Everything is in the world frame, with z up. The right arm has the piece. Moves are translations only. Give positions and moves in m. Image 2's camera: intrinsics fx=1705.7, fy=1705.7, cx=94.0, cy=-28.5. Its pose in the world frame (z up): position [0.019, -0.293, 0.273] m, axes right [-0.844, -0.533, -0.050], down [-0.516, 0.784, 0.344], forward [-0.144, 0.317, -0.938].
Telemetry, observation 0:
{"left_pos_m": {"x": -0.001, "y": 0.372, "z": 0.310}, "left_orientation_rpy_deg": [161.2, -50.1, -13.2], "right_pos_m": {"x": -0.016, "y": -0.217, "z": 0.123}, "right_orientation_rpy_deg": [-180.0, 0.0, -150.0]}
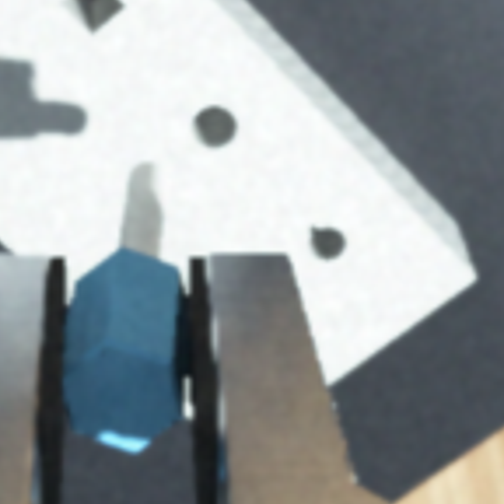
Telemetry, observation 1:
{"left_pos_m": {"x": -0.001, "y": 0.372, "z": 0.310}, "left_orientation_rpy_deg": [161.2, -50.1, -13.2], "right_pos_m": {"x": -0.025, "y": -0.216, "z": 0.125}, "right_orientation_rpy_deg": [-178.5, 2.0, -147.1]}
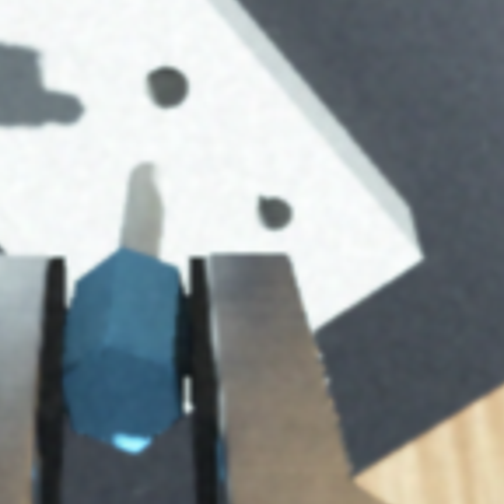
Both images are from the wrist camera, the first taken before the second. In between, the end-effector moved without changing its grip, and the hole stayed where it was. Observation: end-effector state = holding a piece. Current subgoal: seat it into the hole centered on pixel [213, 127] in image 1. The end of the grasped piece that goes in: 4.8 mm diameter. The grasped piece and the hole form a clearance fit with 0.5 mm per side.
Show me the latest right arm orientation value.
[-178.5, 2.0, -147.1]
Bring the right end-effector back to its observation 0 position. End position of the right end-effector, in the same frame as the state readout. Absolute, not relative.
{"x": -0.016, "y": -0.217, "z": 0.123}
